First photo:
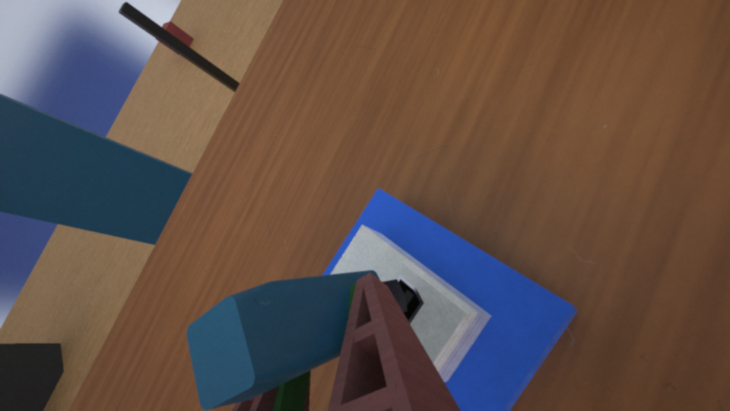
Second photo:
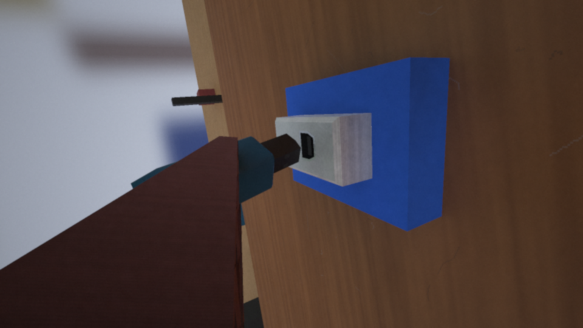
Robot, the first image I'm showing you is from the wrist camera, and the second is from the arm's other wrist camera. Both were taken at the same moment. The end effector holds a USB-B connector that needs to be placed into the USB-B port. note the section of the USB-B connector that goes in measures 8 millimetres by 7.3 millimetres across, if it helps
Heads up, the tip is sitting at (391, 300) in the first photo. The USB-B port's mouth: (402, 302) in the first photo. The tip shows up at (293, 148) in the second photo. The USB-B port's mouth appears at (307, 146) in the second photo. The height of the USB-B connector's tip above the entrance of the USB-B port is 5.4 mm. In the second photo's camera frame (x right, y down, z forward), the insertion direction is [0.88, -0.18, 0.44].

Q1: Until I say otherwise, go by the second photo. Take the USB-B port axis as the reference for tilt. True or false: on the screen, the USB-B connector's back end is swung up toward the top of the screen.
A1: False

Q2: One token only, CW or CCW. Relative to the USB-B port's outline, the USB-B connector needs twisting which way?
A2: CCW

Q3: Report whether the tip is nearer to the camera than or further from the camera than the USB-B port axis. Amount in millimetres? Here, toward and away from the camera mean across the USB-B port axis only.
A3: 0 mm

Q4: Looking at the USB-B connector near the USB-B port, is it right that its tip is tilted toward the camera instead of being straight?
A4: No
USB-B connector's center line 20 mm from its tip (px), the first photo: (341, 315)
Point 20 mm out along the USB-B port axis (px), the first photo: (355, 293)
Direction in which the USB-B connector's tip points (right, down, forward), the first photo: [0.53, 0.12, 0.84]
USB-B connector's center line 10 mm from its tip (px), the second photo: (267, 159)
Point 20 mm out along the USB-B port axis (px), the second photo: (250, 156)
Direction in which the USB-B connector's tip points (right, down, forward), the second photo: [0.77, -0.35, 0.54]
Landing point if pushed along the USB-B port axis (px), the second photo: (307, 146)
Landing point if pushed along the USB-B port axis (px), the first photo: (402, 302)
